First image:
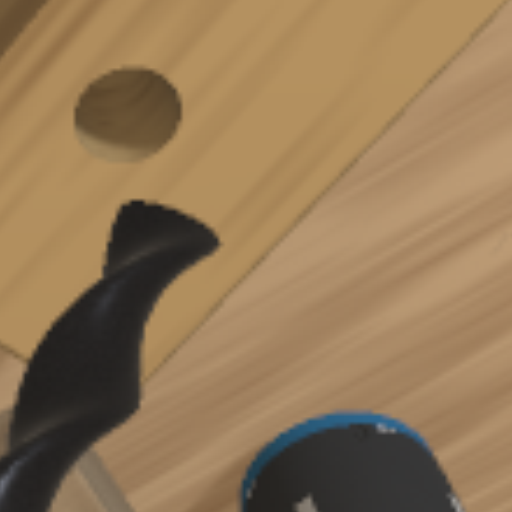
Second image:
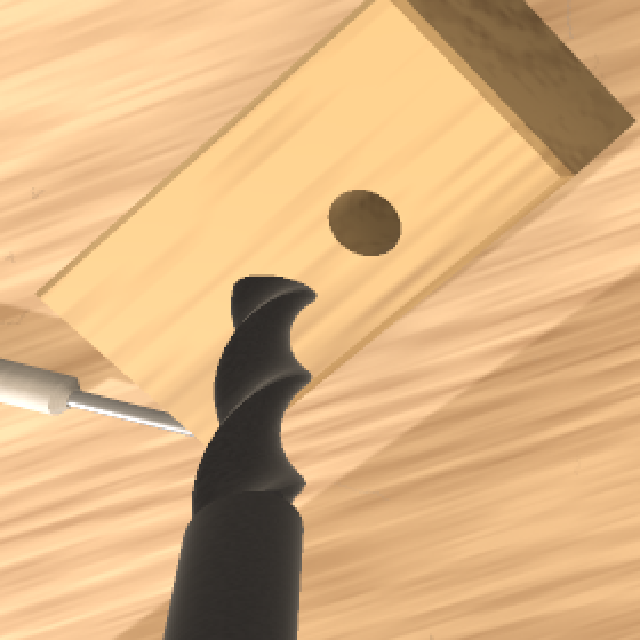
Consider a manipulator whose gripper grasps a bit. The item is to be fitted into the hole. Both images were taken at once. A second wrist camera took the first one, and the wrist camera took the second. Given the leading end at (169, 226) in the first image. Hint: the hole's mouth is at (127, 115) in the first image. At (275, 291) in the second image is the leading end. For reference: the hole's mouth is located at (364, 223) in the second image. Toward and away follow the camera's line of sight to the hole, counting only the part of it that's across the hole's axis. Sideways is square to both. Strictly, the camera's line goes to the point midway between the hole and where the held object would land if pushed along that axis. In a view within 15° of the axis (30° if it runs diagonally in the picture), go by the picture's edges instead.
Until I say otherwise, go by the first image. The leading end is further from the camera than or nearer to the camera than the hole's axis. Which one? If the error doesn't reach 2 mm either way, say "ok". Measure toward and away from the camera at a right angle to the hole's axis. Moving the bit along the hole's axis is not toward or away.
ok
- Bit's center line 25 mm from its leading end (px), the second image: (264, 376)
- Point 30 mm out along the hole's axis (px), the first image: (193, 269)
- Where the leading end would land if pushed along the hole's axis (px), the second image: (368, 225)
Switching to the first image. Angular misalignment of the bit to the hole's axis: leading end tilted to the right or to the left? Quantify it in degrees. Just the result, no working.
28° right
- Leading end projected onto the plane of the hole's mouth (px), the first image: (121, 113)
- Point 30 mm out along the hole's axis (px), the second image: (236, 312)
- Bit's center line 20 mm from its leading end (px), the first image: (98, 357)
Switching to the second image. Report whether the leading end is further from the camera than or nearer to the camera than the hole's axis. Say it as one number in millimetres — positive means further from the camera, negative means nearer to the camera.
-0.2
